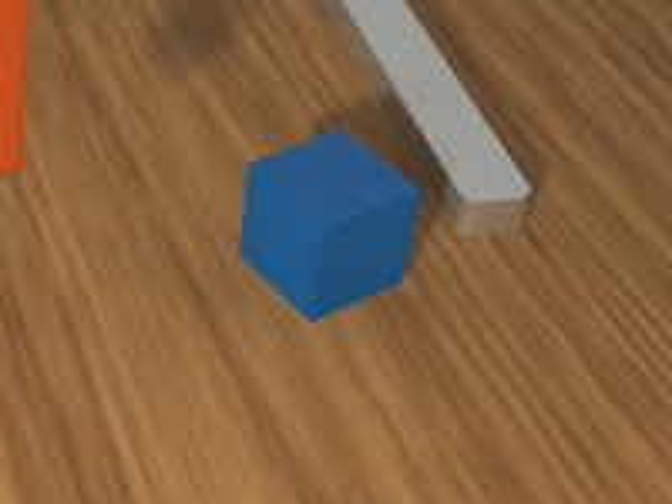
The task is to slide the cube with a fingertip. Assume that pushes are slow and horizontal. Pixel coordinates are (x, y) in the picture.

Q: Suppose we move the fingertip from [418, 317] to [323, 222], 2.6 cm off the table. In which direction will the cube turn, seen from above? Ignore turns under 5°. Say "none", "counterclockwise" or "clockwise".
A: clockwise
